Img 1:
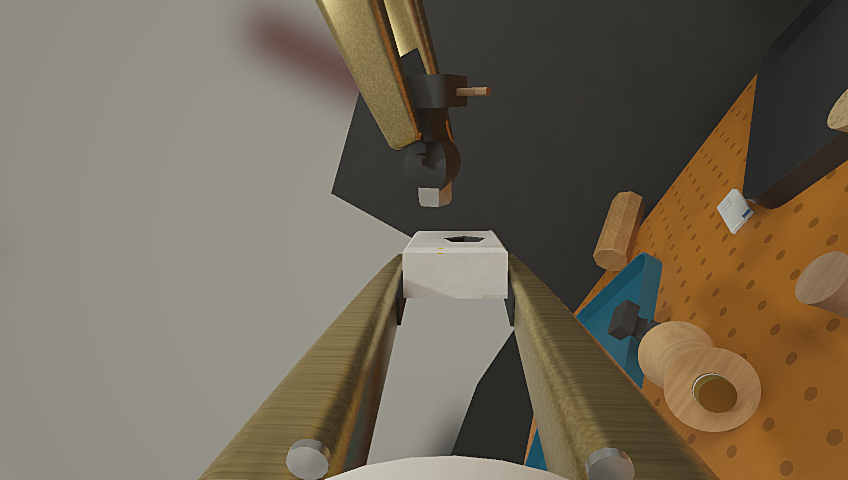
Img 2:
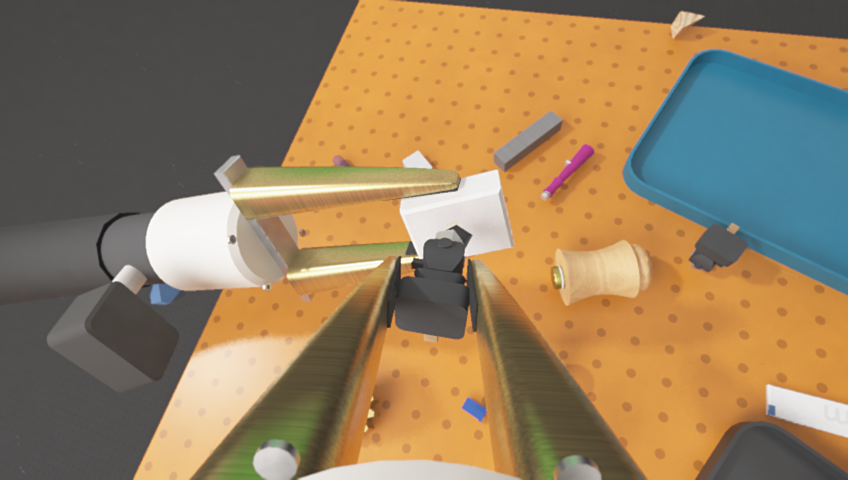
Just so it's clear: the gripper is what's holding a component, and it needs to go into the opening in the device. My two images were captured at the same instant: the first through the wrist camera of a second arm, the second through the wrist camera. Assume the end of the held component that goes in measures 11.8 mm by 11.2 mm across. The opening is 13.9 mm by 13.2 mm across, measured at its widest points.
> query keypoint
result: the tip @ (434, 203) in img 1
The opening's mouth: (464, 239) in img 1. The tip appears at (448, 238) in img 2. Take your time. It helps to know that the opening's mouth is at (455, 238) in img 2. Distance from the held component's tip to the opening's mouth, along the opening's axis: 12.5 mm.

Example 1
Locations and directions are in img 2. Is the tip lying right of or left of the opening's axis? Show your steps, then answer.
Tip at (448, 238), opening at (455, 238)
Gap along the axis ≈ 12.5 mm
Pushed straight in, it lands at (449, 220)
Its miss has a component of 6.3 px left
Scale that way ≈ 2.28 px/mm
Offset = 6.3 / 2.28 = 2.8 mm
Answer: left
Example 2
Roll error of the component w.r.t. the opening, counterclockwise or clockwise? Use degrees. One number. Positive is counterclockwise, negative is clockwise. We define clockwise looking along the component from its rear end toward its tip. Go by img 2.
-18
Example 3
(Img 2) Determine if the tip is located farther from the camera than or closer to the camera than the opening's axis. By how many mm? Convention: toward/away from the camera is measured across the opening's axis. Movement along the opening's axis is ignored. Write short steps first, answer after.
Img 2: tip at (448, 238), opening at (455, 238)
Img 1: tip at (434, 203), opening at (464, 239)
Let g be the gap along the axis, d the offset away from img 2's camera, and s the offset to the right in img 2
s ≈ -2.8 mm
In img 2 it looks -0.2 mm out along the axis: 0.63 g + 0.78 d + 0.01 s = -0.2
In img 1 it looks 12.4 mm out along the axis: 0.99 g - 0.03 d + 0.14 s = 12.4
Solving: g = 12.6 mm, d = -10.4 mm
Answer: closer, 10.4 mm
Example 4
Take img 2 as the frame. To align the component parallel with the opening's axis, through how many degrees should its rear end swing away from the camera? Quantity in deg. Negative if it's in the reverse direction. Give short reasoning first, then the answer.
Tip at (448, 238)
30 mm back along its center line: (435, 292)
If it were straight, that would be at (448, 291)
The difference has a component of 2.2 px farther from the camera
At about 1.96 px/mm, that's 2.2 / 1.96 = 1.1 mm
Its rear end leans asin(1.1 / 30) = 2° that way, so its tip points closer to the camera
Answer: -2
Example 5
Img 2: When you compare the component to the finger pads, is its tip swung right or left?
right
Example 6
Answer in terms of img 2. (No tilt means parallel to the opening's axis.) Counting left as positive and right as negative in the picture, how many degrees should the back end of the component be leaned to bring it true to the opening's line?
-9°
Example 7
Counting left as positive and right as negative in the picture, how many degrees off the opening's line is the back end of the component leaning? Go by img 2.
9°
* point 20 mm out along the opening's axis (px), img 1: (464, 182)
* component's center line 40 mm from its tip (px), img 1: (431, 83)
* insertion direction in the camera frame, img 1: [0.01, 0.99, 0.15]
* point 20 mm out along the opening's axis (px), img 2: (456, 269)
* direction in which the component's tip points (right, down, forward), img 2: [0.20, -0.65, 0.73]
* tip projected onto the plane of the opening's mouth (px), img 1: (434, 239)
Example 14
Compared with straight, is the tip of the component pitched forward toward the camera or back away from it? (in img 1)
The tip is pitched back away from the camera.
